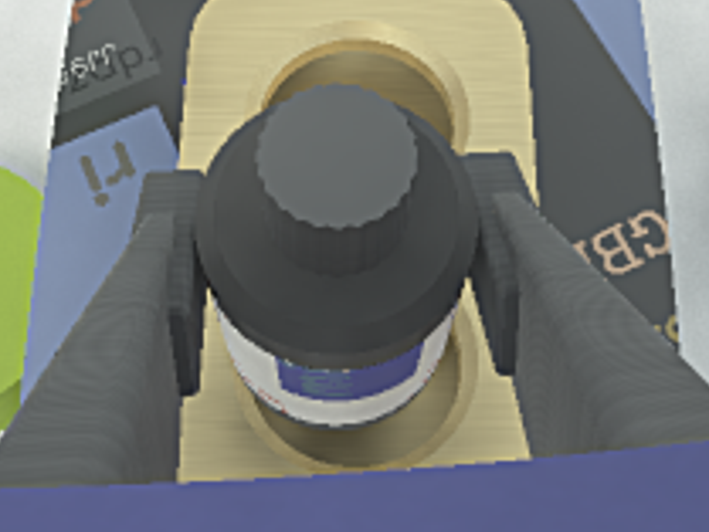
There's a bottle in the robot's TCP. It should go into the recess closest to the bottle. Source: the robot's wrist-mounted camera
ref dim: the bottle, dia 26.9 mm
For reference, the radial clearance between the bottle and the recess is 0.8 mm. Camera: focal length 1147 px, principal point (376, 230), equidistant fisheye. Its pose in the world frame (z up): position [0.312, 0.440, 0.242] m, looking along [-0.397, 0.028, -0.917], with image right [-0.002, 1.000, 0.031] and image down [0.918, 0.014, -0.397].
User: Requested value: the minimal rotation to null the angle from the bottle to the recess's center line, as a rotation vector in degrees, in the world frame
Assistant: [0, -2, 0]
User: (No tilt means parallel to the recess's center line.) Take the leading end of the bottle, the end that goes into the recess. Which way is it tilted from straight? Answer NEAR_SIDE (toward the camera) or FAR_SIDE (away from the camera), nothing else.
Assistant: FAR_SIDE
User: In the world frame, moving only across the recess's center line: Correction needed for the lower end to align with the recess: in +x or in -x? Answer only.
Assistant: +x
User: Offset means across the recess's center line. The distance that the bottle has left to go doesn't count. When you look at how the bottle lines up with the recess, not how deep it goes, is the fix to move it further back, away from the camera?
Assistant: No
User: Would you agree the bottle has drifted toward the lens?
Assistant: No
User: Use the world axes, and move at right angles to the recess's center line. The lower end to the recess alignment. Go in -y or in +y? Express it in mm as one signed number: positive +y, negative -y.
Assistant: 2.5
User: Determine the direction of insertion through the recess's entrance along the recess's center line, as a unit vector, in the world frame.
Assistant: [0.00, 0.00, -1.00]
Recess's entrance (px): (355, 358)
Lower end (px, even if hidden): (335, 328)
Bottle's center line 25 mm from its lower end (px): (336, 260)
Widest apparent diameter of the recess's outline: 217 px
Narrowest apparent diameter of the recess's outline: 205 px
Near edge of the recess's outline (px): (353, 464)
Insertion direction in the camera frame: [-0.03, 0.40, 0.92]
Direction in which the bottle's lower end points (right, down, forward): [-0.04, 0.36, 0.93]
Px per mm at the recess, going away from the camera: 7.3
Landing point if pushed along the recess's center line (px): (335, 347)
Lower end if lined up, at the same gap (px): (356, 339)
